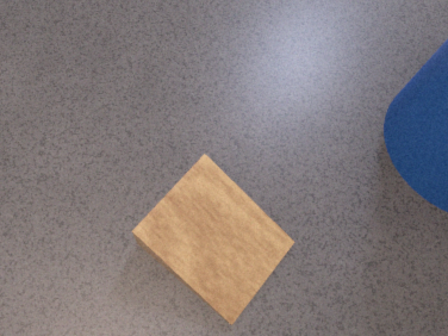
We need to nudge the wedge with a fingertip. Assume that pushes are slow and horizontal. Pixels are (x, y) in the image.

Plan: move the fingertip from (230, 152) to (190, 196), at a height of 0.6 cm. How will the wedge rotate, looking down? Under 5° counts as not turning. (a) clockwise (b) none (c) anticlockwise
c
